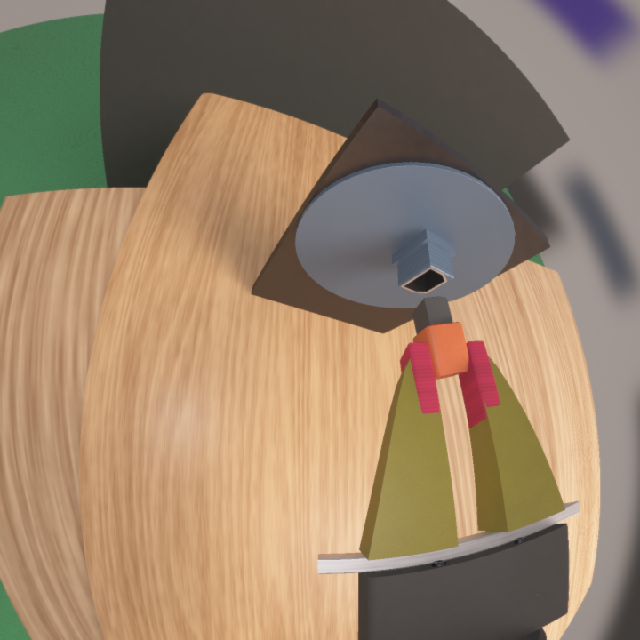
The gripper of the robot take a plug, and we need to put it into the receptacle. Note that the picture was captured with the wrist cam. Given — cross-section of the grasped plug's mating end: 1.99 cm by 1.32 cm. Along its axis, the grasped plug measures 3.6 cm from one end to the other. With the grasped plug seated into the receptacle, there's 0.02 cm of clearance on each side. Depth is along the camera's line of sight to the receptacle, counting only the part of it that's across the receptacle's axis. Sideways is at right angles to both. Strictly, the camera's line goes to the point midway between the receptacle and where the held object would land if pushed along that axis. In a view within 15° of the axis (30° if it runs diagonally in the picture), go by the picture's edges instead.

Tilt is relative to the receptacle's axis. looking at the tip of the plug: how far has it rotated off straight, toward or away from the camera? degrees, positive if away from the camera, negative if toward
-10°
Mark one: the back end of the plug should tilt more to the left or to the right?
left
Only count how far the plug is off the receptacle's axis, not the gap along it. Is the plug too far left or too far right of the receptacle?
right
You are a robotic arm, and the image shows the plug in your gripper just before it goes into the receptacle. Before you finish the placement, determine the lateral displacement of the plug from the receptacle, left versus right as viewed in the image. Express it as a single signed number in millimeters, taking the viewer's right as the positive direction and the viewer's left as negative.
+0.9 mm
